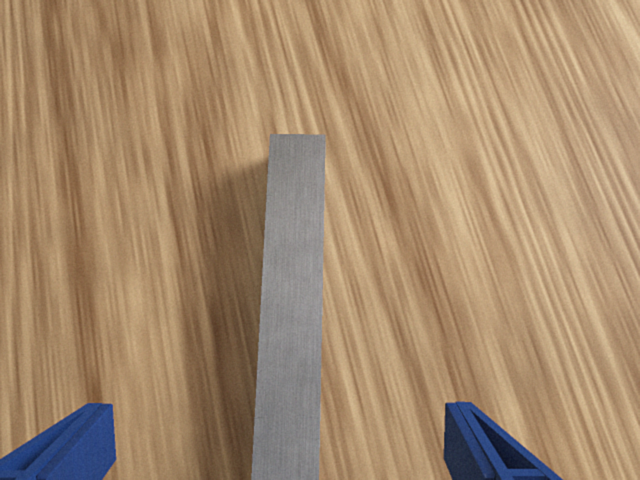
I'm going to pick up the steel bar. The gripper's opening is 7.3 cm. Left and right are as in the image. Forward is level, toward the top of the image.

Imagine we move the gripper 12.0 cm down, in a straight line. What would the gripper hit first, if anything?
Nothing
